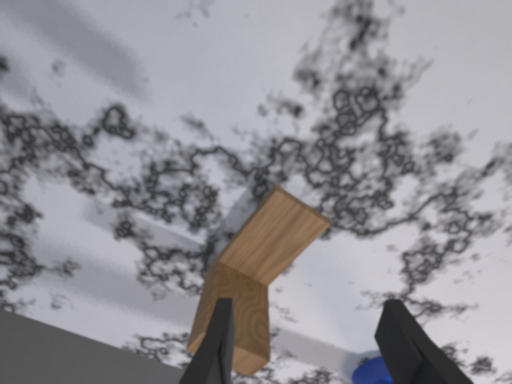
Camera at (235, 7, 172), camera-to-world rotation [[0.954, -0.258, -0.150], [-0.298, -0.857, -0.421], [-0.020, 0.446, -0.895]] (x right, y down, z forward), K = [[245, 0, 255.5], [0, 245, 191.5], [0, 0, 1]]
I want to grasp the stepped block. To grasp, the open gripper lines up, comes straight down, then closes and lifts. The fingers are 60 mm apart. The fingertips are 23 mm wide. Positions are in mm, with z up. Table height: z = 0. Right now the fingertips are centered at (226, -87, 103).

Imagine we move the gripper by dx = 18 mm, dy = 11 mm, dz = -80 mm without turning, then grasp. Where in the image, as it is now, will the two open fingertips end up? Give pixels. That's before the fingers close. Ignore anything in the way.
(265, 195) and (354, 195)

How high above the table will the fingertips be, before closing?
23 mm

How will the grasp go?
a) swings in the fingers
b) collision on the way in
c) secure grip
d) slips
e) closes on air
e

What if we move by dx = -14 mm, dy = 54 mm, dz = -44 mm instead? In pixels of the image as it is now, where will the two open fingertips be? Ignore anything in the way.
(180, 170) and (302, 170)

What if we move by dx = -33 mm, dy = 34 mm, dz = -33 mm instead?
(155, 226) and (275, 226)

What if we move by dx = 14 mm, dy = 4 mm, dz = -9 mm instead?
(262, 286) and (401, 287)
